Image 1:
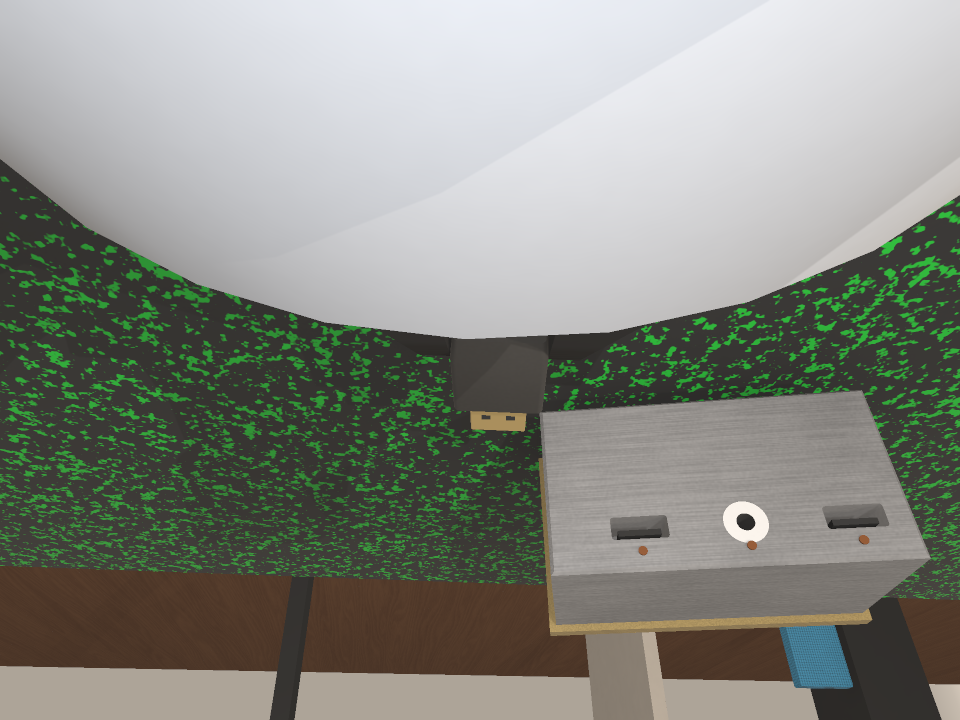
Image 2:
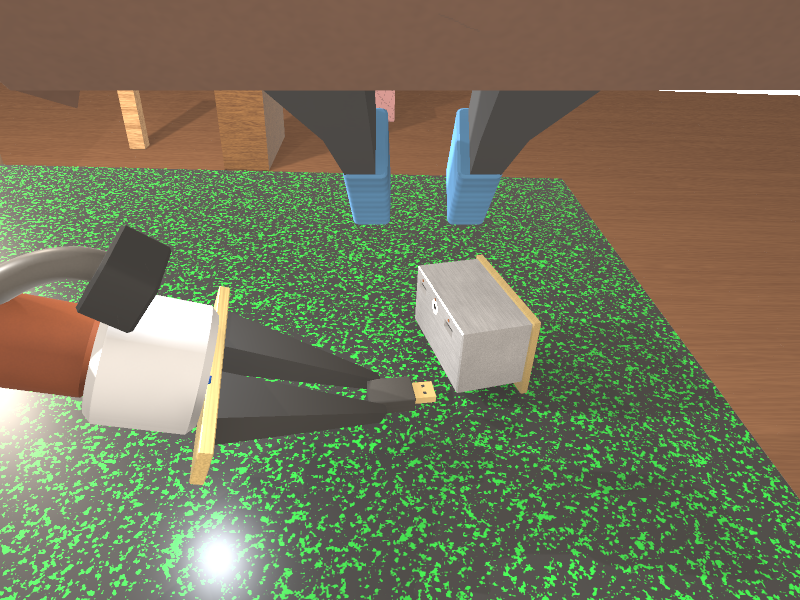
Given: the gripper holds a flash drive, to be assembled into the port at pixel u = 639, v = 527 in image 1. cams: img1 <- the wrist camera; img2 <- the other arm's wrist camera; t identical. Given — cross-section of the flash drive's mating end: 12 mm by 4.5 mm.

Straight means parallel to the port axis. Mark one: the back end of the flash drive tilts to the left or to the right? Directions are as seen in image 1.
right

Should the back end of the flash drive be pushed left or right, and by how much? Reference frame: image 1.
Left, 6°

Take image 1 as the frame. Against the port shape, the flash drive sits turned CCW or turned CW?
CW

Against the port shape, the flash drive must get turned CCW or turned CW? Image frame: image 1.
CCW

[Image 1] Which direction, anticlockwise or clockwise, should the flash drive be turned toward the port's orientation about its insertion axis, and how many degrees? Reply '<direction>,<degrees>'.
anticlockwise,4

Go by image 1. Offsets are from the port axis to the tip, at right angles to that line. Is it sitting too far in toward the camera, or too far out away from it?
Too far out away from it

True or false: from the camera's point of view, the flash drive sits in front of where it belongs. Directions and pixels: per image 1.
False

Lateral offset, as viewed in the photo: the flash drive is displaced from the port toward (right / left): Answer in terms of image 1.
Left

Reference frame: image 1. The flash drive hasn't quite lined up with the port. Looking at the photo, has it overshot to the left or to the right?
It has overshot to the left.
